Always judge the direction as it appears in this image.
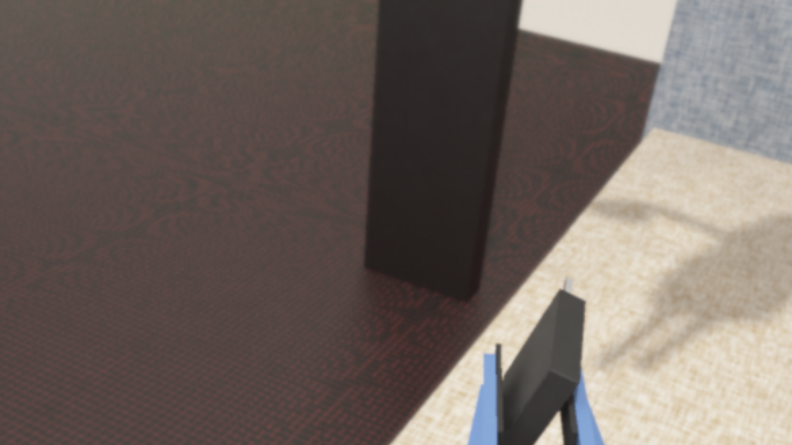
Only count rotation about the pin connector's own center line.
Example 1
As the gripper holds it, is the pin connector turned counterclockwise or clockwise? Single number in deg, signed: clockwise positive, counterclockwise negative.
24
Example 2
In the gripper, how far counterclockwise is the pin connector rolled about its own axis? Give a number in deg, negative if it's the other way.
-24
